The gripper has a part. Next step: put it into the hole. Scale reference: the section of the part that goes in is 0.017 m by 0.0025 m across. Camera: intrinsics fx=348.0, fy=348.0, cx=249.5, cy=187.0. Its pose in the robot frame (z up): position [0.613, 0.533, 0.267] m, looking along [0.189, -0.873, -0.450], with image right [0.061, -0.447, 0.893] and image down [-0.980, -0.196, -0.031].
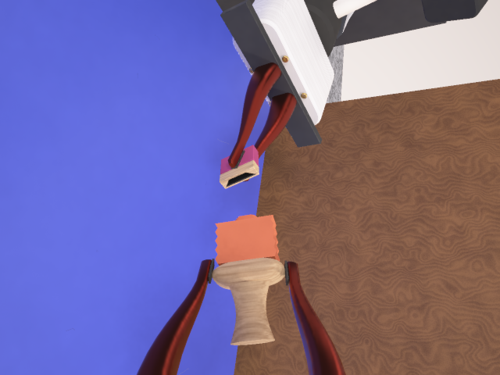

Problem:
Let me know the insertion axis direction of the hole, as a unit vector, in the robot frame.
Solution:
[0.81, -0.50, -0.31]
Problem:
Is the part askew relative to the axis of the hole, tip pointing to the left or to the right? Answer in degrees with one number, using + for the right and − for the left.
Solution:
-3
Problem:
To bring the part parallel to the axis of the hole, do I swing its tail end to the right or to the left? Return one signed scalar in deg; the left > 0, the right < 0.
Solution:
3
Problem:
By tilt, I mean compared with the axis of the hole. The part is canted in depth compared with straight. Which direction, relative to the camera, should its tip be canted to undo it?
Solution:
Away from the camera
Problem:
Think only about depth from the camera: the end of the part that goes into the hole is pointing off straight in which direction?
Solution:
Toward the camera
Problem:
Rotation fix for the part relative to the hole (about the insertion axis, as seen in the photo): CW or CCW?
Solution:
CCW
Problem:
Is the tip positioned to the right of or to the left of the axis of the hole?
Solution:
Right
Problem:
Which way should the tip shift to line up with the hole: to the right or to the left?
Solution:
Left
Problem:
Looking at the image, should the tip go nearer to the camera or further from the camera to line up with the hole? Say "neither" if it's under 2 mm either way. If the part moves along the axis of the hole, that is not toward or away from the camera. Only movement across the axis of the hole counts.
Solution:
Nearer
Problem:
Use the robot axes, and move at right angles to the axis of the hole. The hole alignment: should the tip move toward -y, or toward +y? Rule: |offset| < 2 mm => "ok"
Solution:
+y
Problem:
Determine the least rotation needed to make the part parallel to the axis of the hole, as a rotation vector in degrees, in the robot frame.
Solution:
[-2, 3, -12]
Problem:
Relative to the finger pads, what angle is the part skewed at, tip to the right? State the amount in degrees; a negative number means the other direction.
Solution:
-5
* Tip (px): [245, 215]
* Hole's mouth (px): [239, 178]
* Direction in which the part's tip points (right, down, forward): [-0.05, -0.82, 0.57]
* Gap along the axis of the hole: 25 mm
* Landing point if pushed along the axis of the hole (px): [245, 187]
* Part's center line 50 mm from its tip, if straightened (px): [245, 293]
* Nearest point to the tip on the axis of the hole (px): [238, 207]
